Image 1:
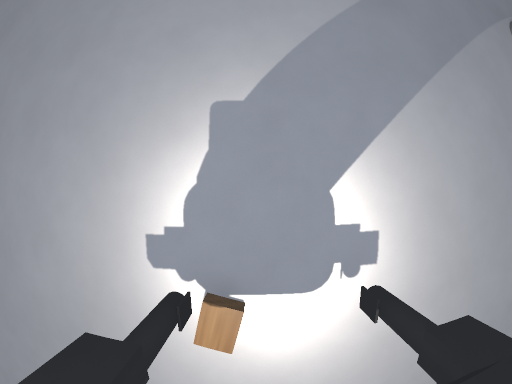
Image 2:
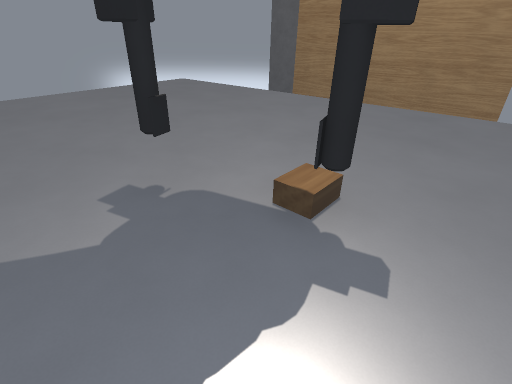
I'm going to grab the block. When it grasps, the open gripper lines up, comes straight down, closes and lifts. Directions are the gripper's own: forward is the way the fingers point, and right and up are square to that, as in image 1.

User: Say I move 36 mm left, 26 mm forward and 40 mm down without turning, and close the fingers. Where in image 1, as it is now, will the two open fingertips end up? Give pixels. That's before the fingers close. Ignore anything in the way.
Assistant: (154, 335) and (286, 341)

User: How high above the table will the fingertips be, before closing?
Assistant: 8 mm

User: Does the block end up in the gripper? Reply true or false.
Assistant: true

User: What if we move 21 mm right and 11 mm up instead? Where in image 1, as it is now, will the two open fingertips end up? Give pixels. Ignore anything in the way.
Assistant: (230, 283) and (395, 272)

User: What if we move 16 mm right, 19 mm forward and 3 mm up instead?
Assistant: (225, 285) and (372, 278)

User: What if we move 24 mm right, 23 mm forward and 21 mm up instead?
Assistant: (240, 254) and (382, 247)
